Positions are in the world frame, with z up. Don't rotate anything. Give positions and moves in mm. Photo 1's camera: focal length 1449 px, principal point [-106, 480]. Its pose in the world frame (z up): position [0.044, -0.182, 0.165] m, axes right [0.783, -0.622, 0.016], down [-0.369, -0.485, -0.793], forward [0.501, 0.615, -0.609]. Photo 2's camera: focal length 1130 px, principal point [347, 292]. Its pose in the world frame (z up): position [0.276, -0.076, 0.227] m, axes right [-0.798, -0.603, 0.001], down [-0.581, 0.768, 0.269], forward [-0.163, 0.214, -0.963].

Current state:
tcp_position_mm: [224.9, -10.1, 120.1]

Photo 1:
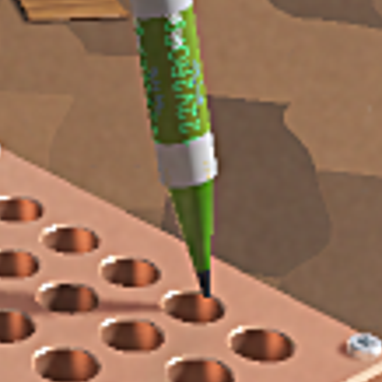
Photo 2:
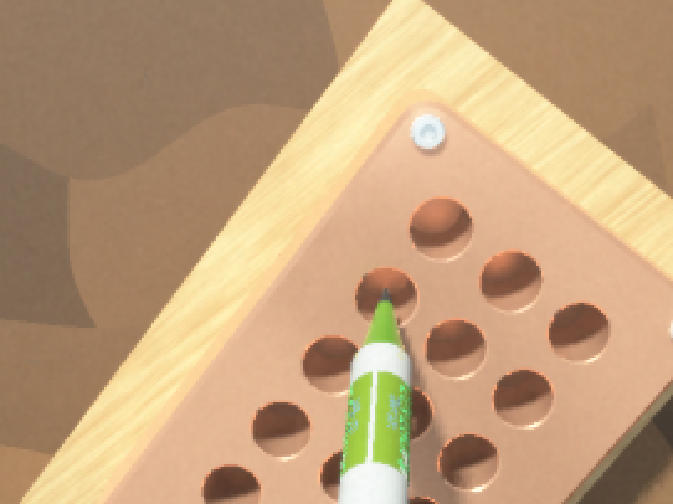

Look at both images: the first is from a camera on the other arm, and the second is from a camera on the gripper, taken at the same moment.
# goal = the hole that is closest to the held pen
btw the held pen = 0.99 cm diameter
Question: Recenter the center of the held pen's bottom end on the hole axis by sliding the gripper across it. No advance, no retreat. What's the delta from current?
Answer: [-1.4, 1.7, 0.0]
